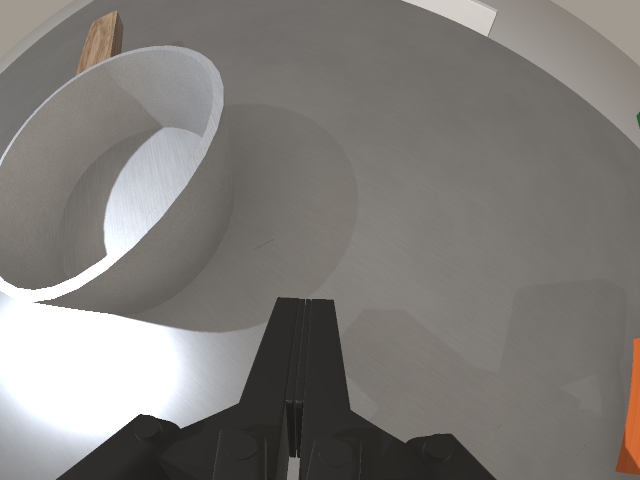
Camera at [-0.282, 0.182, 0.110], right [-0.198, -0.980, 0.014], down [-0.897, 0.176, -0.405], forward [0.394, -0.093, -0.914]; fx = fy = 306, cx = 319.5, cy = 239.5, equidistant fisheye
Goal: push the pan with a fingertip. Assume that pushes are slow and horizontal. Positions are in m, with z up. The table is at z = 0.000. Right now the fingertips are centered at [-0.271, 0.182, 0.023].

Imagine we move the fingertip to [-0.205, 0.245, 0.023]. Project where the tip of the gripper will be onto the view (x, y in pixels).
[123, 183]

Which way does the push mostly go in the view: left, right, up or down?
left

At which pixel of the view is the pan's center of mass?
[113, 172]

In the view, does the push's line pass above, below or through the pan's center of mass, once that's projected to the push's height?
Through it

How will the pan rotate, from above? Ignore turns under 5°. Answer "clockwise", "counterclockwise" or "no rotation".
no rotation

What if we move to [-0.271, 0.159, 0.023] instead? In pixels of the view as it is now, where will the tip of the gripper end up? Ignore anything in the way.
[382, 313]

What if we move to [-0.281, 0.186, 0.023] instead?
[300, 367]

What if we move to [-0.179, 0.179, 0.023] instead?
[274, 105]

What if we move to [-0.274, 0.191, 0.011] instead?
[282, 348]

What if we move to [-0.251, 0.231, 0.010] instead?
[165, 299]
